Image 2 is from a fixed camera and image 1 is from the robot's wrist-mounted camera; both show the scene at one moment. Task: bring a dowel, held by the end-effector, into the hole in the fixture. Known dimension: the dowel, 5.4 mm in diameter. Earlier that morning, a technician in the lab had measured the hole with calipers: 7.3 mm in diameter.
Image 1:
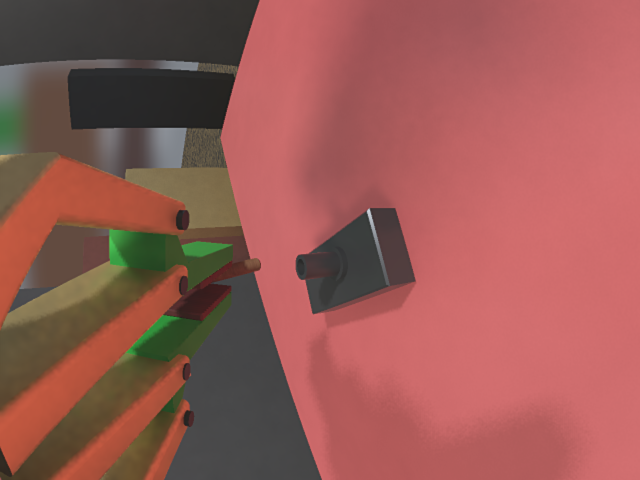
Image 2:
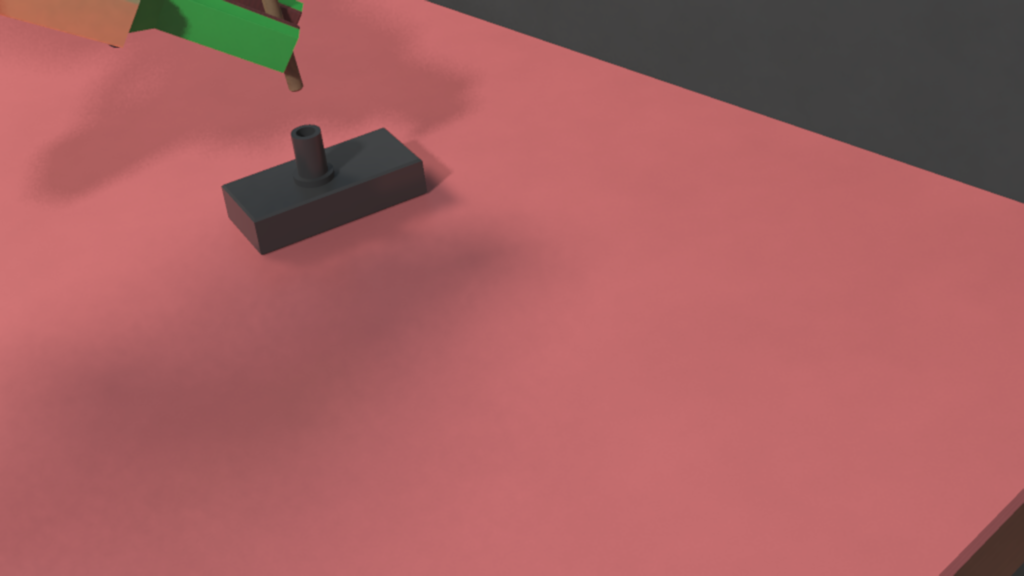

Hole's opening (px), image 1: (300, 267)
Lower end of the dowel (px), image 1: (259, 263)
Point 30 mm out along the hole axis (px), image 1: (233, 273)
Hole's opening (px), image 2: (305, 131)
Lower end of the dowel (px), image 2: (296, 89)
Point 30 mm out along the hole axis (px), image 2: (291, 57)
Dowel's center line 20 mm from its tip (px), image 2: (281, 37)
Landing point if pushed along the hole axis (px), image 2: (305, 136)
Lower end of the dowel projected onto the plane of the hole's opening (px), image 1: (300, 259)
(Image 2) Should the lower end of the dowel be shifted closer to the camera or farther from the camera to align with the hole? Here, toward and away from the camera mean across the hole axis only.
Farther
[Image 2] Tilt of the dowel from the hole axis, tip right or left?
Right
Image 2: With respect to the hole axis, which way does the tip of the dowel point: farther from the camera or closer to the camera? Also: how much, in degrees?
8° closer
